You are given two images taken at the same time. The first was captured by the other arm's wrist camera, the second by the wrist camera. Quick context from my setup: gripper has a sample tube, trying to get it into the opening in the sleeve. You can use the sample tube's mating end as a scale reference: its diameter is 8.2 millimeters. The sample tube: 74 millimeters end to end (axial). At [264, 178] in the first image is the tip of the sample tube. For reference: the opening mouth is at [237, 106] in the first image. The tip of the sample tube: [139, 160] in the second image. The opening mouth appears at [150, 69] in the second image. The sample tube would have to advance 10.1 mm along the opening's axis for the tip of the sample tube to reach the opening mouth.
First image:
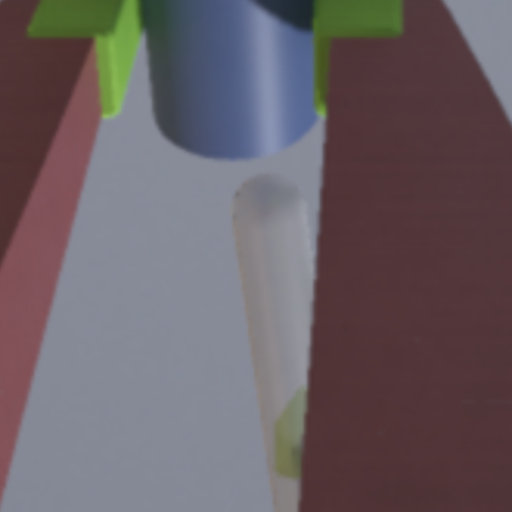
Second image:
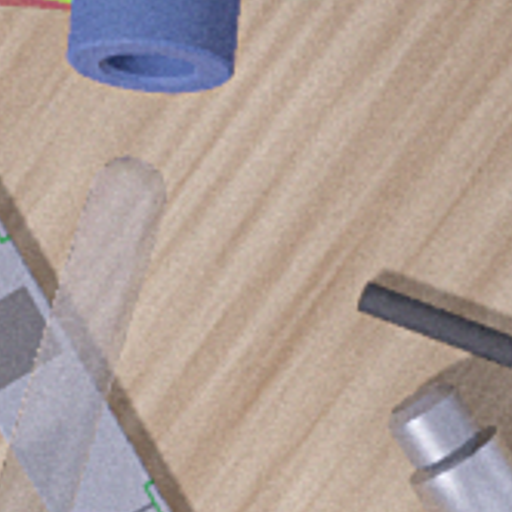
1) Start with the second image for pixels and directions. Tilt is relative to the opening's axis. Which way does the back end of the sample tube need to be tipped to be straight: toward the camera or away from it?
The back end needs to be tipped away from the camera.
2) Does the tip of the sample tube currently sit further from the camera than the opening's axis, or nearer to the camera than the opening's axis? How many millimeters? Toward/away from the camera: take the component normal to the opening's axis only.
Nearer, 2.4 mm
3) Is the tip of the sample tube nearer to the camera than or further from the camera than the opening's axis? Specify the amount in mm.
Nearer, 2.4 mm
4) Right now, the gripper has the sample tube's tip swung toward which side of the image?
Right
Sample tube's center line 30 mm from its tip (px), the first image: [294, 402]
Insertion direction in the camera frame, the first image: [0.00, -0.84, -0.55]
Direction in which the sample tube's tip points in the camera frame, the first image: [-0.09, -0.93, -0.36]
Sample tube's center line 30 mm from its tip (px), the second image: [54, 434]
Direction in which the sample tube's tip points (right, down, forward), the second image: [0.30, -0.95, 0.05]
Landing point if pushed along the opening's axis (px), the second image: [148, 62]
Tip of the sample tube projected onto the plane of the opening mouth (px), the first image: [260, 106]
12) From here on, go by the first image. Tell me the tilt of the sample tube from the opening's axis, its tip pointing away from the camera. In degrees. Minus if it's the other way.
+12.2
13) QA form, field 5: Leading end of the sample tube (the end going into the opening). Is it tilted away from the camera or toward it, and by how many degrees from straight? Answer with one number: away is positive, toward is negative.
12.2°
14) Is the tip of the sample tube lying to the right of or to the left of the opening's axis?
Right
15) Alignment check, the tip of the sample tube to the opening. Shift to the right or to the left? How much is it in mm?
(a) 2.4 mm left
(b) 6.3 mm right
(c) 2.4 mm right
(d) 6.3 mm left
a
